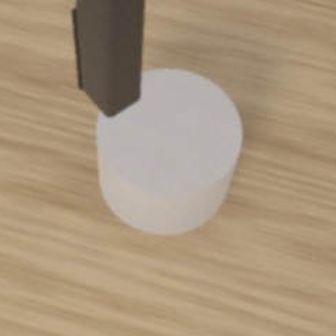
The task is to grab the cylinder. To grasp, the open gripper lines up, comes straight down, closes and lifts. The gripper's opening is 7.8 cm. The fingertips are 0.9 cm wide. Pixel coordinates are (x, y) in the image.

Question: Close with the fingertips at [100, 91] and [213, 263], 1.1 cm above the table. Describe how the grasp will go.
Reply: It's held firmly, and lifts cleanly.
